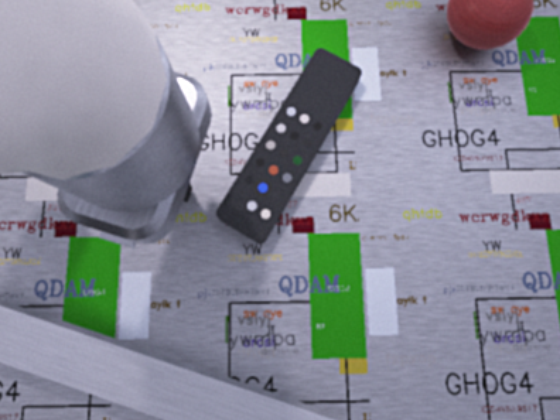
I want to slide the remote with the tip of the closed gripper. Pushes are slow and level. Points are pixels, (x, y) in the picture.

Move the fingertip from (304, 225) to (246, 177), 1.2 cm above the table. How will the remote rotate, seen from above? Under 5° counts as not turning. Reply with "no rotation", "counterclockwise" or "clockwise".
clockwise
